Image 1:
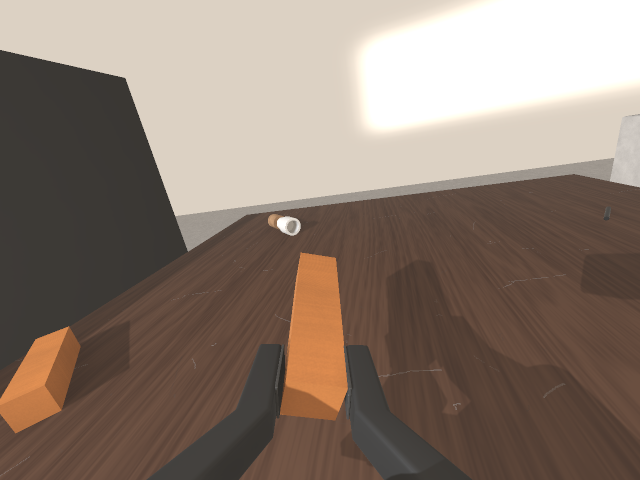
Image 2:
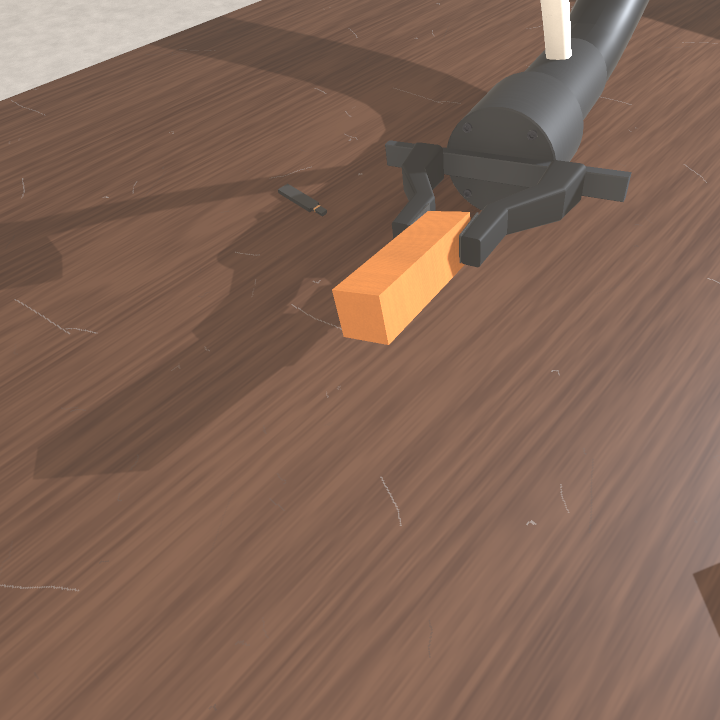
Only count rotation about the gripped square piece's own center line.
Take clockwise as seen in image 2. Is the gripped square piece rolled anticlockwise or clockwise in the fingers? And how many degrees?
Anticlockwise, 9 deg
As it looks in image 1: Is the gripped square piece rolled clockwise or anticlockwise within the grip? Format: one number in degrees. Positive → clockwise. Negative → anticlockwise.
+9
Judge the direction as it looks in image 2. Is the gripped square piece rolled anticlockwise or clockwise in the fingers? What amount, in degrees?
Anticlockwise, 9 deg
